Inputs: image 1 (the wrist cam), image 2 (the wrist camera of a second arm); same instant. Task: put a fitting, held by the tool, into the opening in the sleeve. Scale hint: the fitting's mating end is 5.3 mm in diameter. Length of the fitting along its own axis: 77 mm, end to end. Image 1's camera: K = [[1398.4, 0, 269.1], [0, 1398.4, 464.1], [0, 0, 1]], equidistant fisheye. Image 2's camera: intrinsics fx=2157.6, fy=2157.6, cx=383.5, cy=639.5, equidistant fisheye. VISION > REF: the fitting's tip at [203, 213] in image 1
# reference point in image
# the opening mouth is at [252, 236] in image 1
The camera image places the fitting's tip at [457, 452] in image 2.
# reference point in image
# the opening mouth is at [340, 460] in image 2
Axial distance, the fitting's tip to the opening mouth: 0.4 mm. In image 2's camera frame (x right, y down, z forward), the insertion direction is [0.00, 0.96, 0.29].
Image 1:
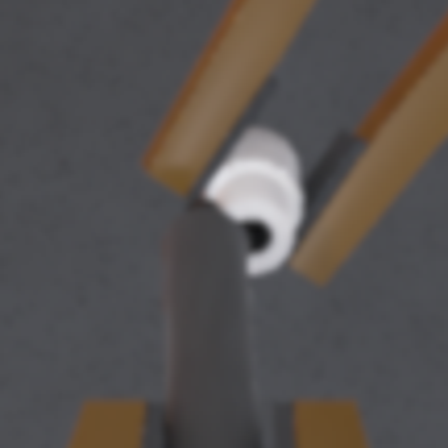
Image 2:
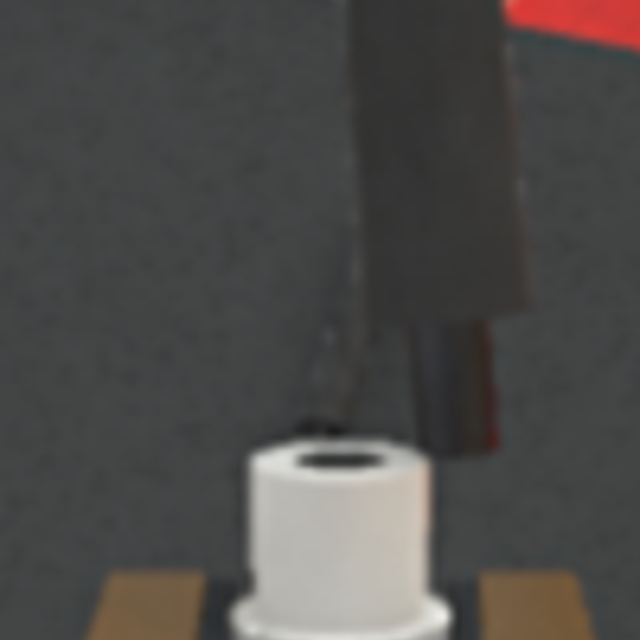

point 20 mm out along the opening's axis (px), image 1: [252, 303]
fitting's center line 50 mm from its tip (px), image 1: [213, 431]
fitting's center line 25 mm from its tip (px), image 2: [428, 60]
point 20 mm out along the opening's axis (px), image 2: [338, 145]
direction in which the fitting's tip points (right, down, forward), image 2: [0.08, 0.96, 0.26]
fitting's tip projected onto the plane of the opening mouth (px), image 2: [457, 457]
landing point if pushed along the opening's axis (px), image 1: [203, 212]
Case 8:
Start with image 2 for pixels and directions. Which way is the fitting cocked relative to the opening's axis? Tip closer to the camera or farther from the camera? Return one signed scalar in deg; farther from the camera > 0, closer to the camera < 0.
-1
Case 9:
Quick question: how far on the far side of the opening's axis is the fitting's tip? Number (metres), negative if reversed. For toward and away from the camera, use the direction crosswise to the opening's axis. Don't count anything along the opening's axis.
0.0009
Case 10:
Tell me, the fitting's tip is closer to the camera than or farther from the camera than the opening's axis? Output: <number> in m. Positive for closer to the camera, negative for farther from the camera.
-0.0009
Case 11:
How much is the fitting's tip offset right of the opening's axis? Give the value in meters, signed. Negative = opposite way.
0.0075
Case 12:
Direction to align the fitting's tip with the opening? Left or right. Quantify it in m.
left, 0.0075 m
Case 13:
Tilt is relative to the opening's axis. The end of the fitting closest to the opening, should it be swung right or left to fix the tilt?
It should be swung left.
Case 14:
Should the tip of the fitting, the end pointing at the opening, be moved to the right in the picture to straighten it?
No
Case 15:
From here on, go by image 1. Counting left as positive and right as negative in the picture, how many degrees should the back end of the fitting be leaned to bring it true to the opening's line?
3°
